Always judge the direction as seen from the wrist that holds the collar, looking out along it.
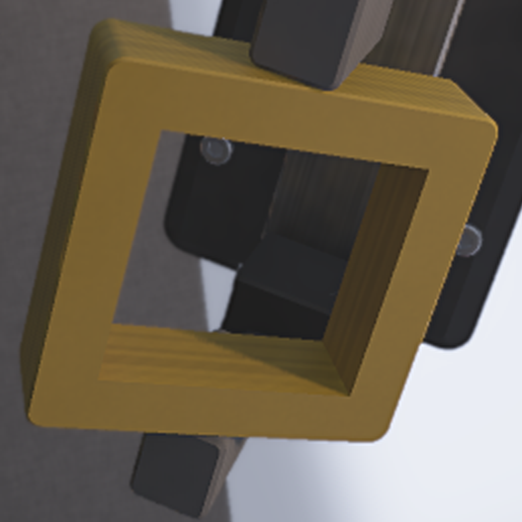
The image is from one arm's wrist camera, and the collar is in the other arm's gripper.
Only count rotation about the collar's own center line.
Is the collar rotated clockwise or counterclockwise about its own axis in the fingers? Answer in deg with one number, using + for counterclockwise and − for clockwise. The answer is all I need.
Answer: 0
